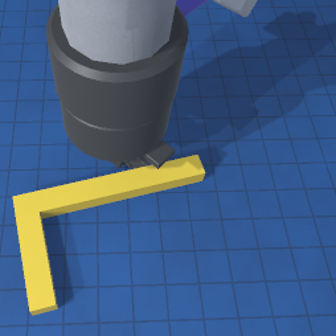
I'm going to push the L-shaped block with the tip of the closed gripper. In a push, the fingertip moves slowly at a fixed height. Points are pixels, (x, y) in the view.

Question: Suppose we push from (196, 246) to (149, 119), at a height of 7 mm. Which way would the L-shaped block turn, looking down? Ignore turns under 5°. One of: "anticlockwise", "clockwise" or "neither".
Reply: anticlockwise
